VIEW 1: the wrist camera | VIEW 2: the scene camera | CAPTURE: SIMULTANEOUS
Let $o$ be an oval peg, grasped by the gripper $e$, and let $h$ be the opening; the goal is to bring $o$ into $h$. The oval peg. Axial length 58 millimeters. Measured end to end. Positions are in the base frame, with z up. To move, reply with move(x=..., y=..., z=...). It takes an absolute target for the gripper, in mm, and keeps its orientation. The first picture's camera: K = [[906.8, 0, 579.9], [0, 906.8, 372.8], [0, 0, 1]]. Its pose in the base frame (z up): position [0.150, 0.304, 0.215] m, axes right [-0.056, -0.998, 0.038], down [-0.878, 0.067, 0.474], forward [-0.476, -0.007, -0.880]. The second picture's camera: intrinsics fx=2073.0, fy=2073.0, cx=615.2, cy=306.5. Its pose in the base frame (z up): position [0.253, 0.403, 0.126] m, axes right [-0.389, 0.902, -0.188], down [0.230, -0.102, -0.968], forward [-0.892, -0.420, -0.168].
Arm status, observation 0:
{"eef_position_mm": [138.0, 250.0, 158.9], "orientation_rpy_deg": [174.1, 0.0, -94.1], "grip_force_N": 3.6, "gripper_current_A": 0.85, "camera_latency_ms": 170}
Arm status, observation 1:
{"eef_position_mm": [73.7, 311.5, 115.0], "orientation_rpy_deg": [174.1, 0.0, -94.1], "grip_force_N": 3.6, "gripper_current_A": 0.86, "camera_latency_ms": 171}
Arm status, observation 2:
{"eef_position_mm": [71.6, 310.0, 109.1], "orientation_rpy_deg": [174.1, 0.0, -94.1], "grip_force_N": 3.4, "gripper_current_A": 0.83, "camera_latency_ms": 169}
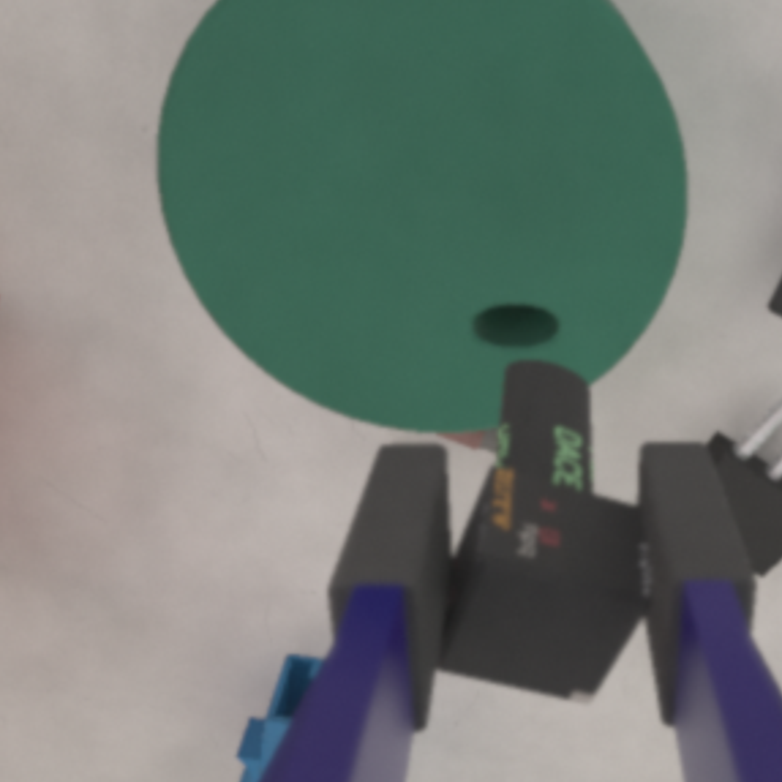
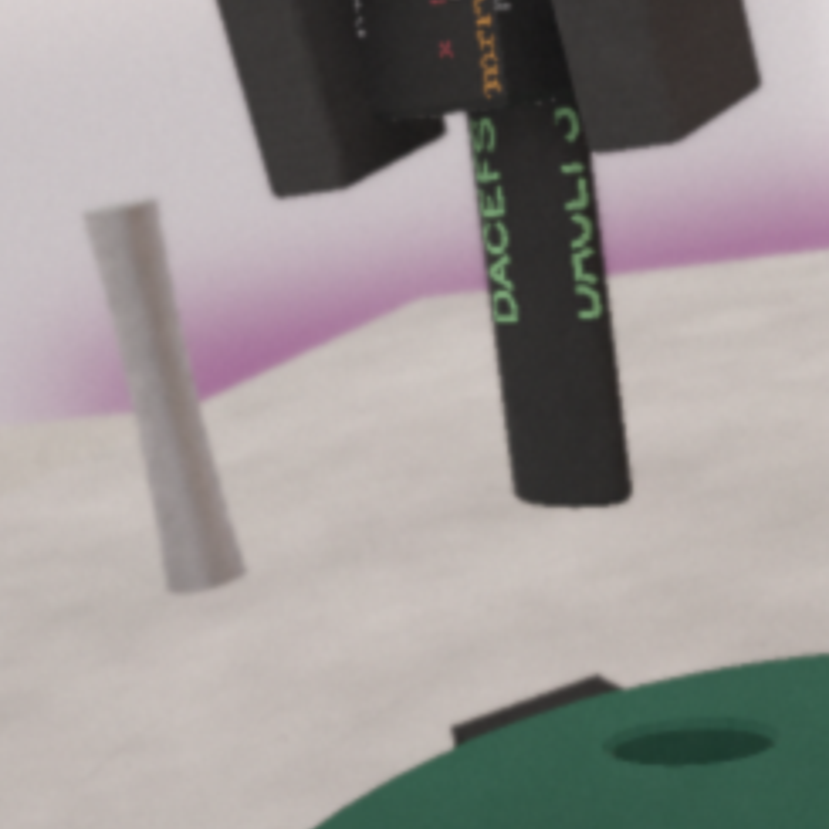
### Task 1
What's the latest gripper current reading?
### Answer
0.83 A
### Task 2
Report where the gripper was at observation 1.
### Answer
[73.7, 311.5, 115.0]
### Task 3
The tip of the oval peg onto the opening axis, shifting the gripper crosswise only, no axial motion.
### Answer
move(x=69.3, y=316.6, z=109.1)
